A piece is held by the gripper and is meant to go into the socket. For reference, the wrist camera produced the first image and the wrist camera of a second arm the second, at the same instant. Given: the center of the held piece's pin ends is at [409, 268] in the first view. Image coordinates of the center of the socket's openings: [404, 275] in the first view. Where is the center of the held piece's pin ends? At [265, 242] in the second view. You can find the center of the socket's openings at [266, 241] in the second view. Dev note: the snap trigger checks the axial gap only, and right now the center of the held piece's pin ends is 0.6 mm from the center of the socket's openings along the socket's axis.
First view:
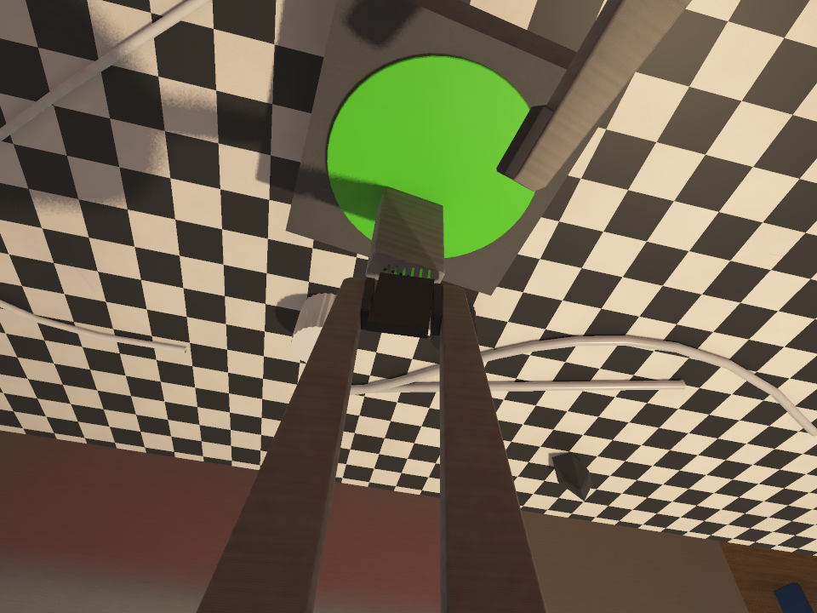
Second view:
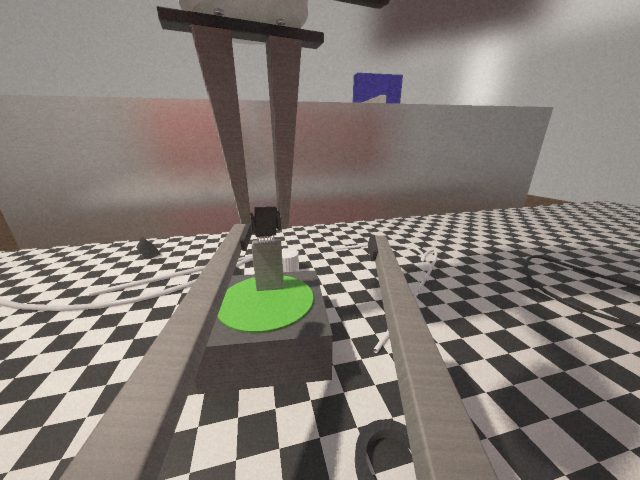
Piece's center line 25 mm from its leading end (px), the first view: [399, 320]
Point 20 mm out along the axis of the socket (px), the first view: [401, 318]
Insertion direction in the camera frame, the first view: [0.05, -0.66, 0.75]
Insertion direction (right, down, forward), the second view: [0.01, 0.93, 0.36]
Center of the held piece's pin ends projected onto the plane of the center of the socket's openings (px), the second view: [265, 243]
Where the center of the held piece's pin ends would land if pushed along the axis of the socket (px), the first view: [409, 266]
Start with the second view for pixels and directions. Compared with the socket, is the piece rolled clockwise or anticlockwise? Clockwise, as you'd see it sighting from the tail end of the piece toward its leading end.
Anticlockwise
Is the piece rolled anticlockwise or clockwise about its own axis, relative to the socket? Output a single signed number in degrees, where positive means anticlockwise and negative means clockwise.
16
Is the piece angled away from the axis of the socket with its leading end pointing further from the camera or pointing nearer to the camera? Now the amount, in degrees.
Further, 1 degree
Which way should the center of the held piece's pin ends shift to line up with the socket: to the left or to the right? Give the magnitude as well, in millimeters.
Right, 1 mm
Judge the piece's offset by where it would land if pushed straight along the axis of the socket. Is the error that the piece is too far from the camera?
No
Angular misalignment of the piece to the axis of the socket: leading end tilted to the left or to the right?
Left
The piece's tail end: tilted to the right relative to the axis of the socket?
Yes
